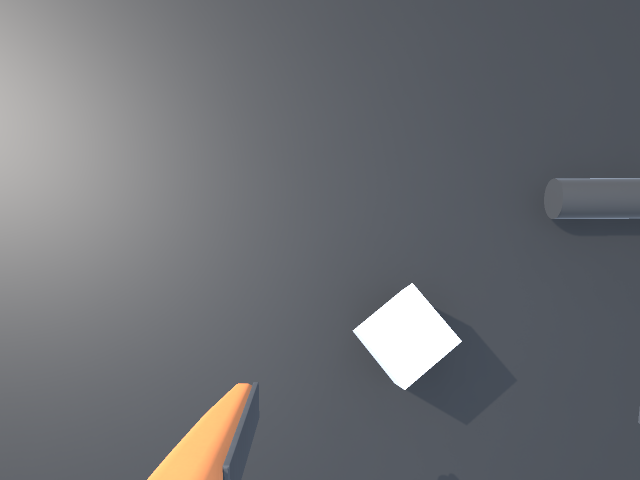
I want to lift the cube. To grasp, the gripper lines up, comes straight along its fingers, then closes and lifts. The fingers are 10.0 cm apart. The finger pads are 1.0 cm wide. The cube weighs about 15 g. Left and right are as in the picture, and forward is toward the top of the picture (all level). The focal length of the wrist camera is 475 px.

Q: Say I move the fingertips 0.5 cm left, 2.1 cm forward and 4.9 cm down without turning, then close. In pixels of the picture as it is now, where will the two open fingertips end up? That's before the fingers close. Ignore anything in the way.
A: (267, 325) and (534, 327)

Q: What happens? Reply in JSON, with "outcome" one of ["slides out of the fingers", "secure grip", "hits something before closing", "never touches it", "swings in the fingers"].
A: {"outcome": "secure grip"}

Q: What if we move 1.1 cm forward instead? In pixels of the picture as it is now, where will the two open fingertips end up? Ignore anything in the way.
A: (260, 356) and (633, 360)

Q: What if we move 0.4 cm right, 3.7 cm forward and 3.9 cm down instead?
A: (287, 279) and (566, 281)
